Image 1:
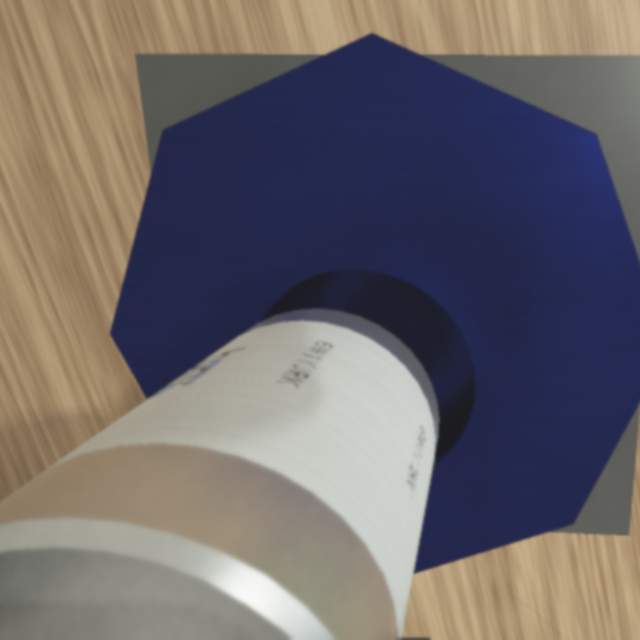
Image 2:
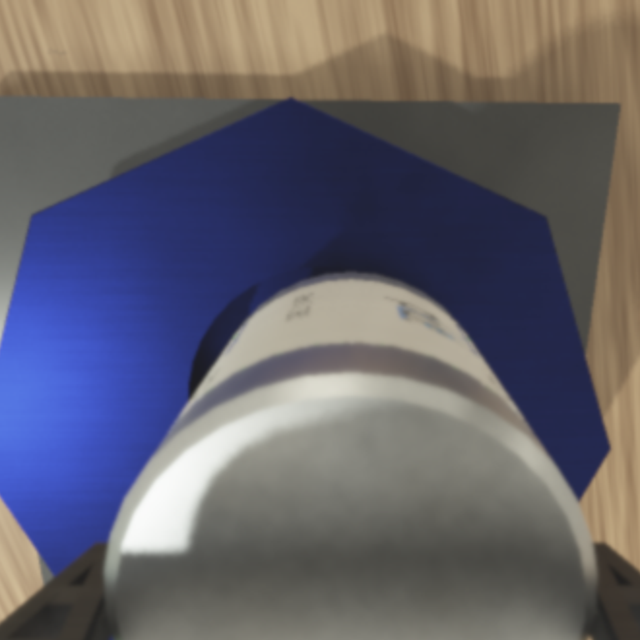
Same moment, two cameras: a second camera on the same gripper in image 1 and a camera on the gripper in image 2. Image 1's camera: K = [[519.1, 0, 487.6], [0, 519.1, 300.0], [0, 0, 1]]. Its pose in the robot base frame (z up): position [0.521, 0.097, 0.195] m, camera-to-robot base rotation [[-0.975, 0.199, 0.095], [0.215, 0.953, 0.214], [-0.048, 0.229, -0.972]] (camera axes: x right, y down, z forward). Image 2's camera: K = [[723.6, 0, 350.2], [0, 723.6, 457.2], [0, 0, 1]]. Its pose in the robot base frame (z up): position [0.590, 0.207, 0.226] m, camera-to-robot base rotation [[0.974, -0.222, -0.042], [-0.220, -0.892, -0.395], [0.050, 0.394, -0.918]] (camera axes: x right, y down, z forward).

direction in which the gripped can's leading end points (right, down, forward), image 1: [0.00, -0.25, 0.97]
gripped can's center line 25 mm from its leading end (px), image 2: (350, 444)
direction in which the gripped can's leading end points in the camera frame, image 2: [0.00, -0.37, 0.93]
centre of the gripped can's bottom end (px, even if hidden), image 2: (350, 406)
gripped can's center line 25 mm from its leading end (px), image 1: (295, 464)
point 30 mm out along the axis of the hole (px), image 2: (327, 450)
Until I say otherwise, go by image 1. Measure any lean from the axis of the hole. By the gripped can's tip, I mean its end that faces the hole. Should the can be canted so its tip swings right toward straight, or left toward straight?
Right
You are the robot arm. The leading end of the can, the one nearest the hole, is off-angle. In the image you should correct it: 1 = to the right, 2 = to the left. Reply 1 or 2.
1
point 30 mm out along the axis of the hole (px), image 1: (326, 429)
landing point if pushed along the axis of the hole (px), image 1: (342, 395)
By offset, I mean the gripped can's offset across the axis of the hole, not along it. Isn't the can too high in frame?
No
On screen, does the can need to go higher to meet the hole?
Yes
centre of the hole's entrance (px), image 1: (360, 382)
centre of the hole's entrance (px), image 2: (325, 405)
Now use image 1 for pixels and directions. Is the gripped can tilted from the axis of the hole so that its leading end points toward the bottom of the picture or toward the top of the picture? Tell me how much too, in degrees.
up, 1°
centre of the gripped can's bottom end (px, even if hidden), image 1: (327, 415)
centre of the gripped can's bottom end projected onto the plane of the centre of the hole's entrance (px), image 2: (348, 389)
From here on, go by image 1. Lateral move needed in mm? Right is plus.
5.9 mm
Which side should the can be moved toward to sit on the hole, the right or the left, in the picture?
right
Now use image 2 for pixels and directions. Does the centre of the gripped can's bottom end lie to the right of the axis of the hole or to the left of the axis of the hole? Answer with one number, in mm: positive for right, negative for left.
6.2
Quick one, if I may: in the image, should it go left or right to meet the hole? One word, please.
left
